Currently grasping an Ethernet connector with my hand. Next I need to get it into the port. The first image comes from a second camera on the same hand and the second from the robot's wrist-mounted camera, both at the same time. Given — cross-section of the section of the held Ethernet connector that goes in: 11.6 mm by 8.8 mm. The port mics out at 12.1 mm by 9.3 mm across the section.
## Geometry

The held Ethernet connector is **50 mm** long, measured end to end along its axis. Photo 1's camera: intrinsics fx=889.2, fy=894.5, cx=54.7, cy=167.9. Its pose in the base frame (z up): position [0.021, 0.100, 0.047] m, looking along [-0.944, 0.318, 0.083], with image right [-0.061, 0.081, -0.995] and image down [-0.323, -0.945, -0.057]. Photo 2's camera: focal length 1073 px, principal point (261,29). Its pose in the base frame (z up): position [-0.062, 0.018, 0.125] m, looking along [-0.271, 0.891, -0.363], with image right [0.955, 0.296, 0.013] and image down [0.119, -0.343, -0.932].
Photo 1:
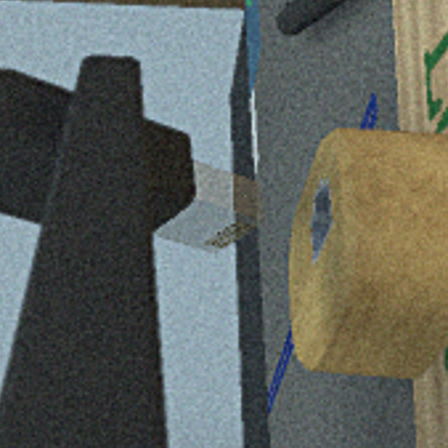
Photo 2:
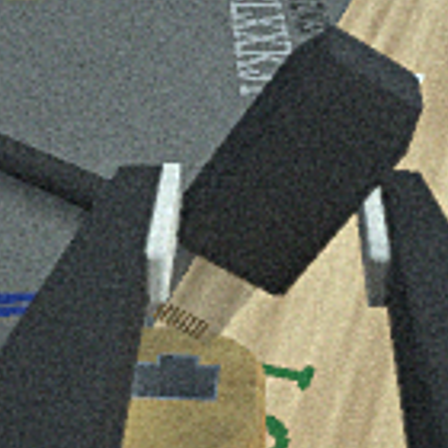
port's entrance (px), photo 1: (321,222)
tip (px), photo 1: (238,219)
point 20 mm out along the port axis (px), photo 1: (188,214)
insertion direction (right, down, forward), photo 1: [0.99, 0.06, -0.08]
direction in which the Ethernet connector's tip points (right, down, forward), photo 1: [0.86, 0.28, 0.42]
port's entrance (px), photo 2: (174,381)
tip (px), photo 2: (175,314)
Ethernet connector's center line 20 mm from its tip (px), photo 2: (250,222)
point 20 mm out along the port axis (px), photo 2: (172,267)
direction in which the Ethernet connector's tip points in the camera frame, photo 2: [-0.54, 0.74, 0.40]
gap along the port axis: 12 mm
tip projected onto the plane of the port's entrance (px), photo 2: (177,384)
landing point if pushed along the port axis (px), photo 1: (322,224)
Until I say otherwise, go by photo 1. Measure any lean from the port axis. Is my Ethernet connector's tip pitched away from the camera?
Yes.
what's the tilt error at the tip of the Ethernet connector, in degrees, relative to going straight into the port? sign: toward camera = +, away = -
-31°
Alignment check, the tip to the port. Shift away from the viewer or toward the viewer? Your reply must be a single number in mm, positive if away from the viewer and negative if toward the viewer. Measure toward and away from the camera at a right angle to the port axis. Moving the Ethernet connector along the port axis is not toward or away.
1
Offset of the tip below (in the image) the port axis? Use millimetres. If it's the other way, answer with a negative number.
0
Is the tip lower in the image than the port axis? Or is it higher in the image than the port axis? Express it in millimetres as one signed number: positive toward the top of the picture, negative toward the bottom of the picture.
0
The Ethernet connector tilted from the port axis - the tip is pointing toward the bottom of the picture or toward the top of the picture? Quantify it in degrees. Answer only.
12° down
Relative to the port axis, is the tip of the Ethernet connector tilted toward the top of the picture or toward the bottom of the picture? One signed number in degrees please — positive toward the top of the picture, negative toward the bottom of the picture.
-12
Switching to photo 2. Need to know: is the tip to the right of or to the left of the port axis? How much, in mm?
0 mm
